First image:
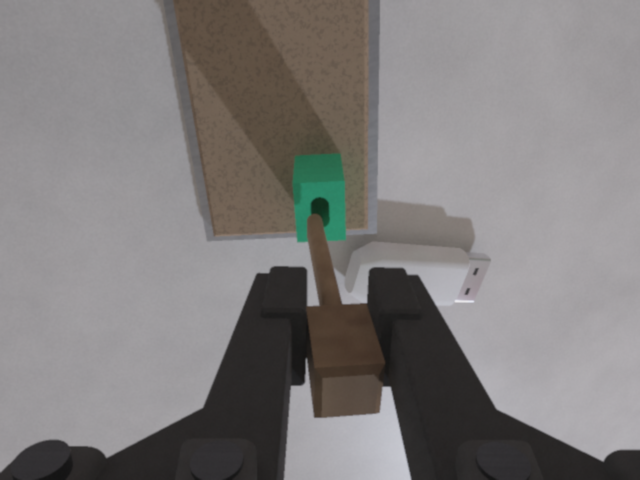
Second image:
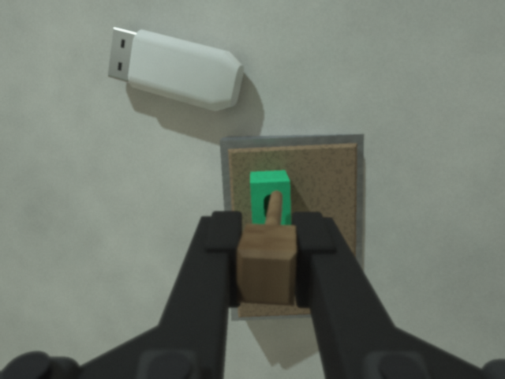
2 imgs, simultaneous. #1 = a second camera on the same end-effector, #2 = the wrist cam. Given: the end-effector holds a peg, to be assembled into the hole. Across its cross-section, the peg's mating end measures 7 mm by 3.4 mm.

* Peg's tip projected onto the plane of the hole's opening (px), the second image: x=275, y=199
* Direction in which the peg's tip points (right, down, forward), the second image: [0.09, -0.22, 0.97]
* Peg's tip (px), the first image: x=314, y=227
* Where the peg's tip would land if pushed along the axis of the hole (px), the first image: x=314, y=221
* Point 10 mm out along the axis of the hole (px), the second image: x=272, y=217
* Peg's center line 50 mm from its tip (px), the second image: x=265, y=278

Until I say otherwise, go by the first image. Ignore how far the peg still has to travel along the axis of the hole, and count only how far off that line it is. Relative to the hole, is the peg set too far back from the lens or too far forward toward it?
Too far back from the lens, 2 mm.

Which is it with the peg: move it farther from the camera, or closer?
Move it closer to the camera, 2 mm.
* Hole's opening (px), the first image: x=320, y=212
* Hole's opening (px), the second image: x=271, y=207
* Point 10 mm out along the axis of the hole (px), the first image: x=320, y=233
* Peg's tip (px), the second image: x=276, y=202

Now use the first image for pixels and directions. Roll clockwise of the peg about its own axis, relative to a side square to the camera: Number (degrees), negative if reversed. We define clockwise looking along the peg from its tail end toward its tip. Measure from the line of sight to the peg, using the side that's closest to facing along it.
+11
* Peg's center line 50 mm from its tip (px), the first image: x=348, y=392

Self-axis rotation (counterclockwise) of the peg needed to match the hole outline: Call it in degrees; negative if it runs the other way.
+3

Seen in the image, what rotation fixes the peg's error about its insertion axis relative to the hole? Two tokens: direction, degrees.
anticlockwise 3

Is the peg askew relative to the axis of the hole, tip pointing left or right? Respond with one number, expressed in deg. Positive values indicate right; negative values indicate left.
-5

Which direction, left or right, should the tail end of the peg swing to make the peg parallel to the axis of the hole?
Left
